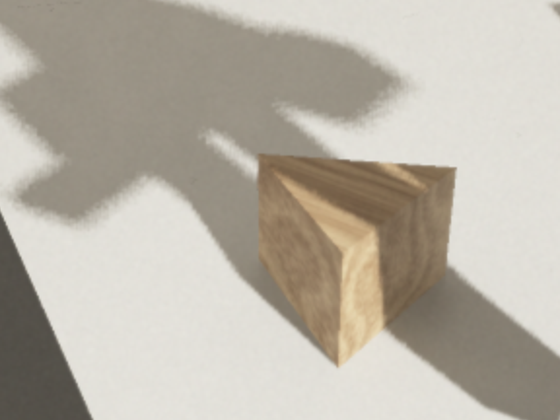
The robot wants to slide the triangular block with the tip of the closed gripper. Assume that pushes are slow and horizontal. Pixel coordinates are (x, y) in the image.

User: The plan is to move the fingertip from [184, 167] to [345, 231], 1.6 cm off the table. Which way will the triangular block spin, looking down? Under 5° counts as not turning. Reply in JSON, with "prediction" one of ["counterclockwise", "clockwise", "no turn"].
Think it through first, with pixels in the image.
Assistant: In the image, it goes mostly right.
The center of mass is at [349, 245]. Projected to the push's height, it's at [349, 232].
The push's line passes through the center of mass.
Pushing right, through the center of mass, slides it with almost no turn.
Answer: {"prediction": "no turn"}
